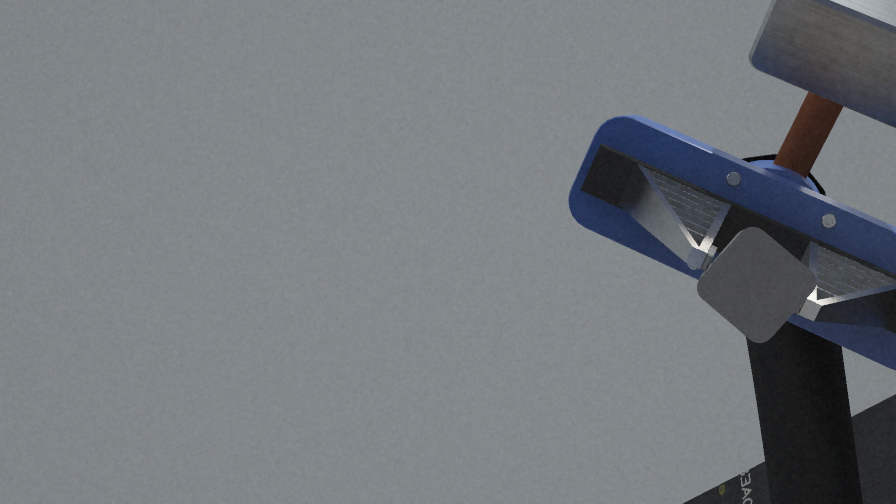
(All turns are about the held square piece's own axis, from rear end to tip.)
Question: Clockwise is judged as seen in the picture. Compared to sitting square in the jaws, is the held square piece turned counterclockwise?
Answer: No
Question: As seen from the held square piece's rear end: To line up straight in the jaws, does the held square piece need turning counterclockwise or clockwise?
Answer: Clockwise
